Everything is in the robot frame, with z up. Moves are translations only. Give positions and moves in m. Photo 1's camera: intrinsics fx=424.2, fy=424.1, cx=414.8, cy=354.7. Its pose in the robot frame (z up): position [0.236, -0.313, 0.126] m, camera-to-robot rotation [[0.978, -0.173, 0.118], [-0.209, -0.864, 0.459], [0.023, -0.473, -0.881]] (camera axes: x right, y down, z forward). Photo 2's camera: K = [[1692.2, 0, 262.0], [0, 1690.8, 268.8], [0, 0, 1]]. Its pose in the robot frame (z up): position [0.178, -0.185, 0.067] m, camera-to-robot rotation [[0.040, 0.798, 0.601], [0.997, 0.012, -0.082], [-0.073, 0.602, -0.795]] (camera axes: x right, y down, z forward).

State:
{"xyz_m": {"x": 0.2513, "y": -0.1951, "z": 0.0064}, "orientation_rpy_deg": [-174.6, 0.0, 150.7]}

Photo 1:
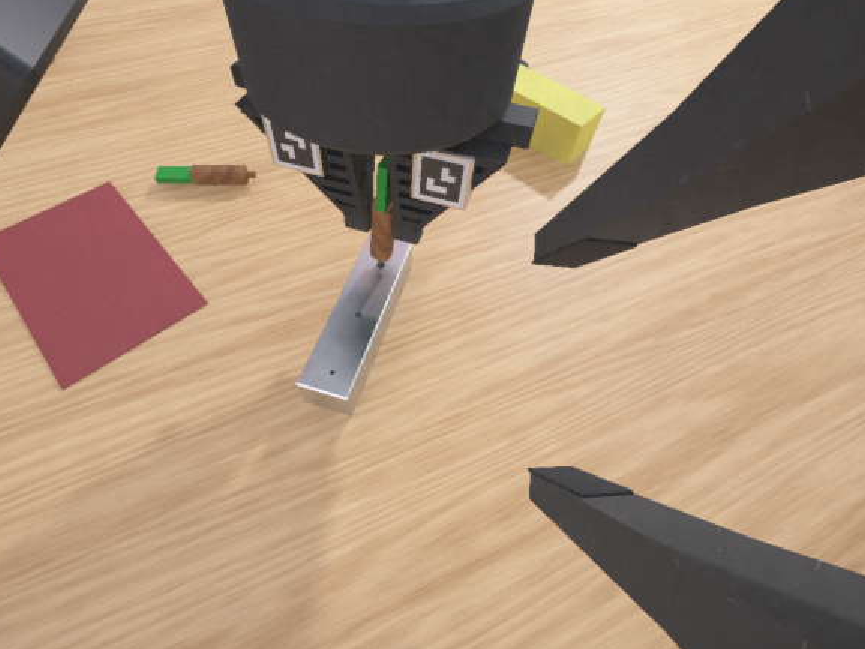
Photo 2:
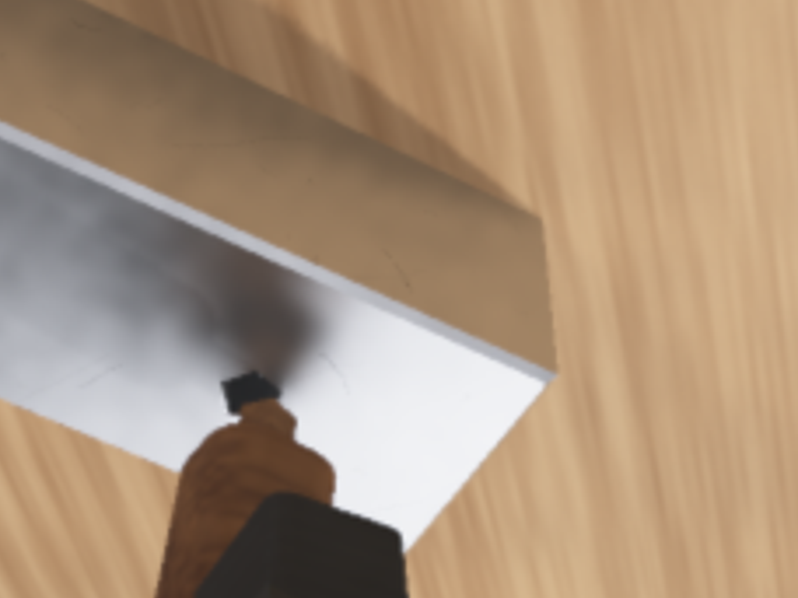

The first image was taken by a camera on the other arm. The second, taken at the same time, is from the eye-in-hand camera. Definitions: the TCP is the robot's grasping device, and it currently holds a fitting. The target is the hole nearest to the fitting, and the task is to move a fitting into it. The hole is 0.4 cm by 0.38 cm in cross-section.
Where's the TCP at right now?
{"x": 0.2513, "y": -0.1951, "z": 0.0064}

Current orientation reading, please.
[-174.6, 0.0, 150.7]

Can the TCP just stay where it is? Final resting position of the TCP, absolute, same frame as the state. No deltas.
{"x": 0.2513, "y": -0.1951, "z": 0.0064}
